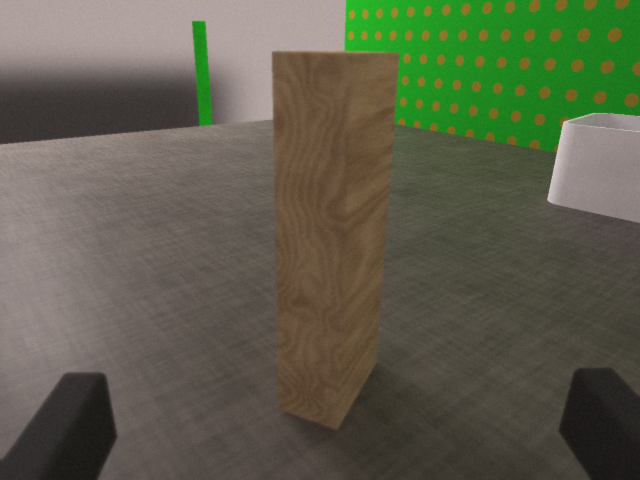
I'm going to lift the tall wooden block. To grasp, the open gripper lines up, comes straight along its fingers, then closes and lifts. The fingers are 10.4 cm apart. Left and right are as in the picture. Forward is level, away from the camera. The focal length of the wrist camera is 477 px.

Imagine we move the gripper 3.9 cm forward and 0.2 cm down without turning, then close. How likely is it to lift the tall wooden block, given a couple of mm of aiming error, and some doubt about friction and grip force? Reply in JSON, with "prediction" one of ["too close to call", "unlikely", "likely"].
{"prediction": "unlikely"}

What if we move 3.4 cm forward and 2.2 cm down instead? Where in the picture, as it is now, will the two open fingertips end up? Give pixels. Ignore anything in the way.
(167, 386) and (499, 382)

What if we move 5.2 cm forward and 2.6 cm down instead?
(184, 360) and (479, 358)

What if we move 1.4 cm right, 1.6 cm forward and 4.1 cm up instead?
(178, 211) and (629, 213)

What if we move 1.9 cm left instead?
(27, 404) and (483, 399)
